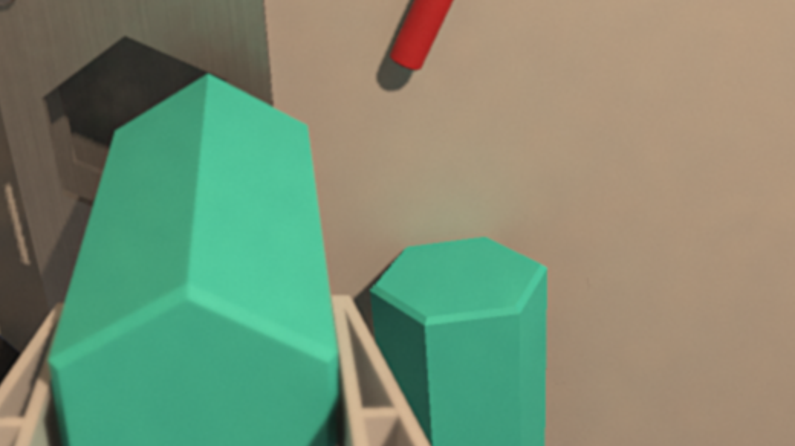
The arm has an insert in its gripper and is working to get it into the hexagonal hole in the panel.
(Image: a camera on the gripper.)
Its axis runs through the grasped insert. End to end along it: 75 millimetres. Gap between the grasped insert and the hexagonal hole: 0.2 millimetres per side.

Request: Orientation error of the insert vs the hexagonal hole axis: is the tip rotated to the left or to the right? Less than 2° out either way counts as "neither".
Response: neither

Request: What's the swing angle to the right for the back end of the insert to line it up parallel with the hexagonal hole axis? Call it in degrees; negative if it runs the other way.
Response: 0

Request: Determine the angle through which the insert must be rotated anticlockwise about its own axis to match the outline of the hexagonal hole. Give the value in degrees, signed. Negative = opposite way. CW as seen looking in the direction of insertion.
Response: 4
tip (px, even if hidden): (214, 176)
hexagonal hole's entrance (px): (141, 139)
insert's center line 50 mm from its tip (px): (204, 320)
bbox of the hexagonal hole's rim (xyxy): [44, 41, 236, 227]
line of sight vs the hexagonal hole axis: 23°
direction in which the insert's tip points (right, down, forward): [0.00, -0.54, 0.84]
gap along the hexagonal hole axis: 10.7 mm
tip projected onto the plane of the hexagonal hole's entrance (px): (215, 153)
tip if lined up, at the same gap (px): (136, 161)
